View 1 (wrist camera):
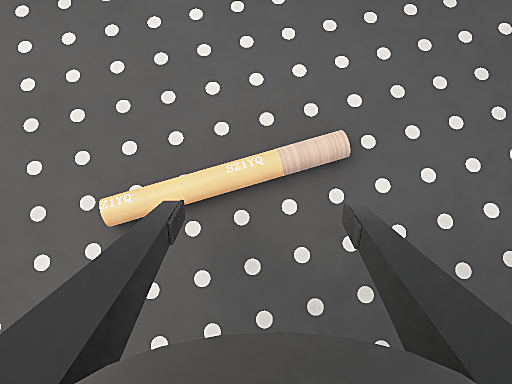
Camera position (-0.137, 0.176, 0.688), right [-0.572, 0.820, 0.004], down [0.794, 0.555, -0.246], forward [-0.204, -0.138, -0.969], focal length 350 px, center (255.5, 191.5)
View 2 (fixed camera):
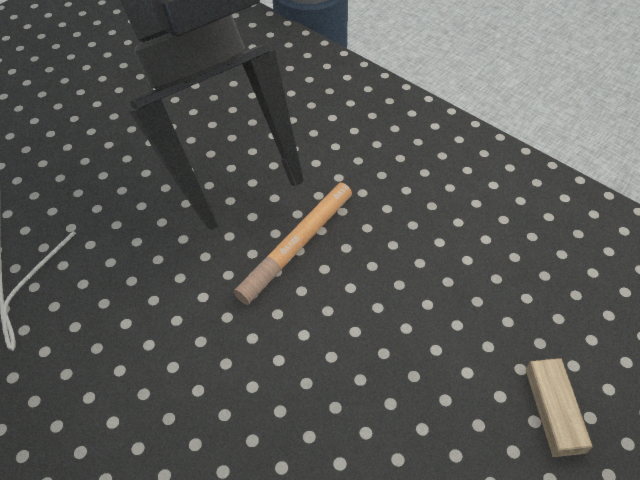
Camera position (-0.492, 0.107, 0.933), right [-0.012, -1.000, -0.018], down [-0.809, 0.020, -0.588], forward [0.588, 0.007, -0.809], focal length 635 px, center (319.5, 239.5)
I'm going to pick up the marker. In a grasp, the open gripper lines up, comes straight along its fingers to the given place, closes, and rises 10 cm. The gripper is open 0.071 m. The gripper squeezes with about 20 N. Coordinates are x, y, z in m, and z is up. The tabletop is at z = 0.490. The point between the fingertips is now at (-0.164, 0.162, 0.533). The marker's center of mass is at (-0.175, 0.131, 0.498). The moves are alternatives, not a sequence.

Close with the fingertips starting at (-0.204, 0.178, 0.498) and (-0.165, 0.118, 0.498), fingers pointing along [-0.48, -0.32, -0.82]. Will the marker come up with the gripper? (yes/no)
no

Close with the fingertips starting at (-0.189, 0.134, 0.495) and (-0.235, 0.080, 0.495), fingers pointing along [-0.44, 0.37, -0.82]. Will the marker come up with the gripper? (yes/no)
no

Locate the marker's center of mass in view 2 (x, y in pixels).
(295, 240)

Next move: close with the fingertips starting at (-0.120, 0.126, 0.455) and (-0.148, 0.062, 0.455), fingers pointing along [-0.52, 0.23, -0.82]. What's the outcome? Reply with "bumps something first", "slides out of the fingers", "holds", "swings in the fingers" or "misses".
bumps something first

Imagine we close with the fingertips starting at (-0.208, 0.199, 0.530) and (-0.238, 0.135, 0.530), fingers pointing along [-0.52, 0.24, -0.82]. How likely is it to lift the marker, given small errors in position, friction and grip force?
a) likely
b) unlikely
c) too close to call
b
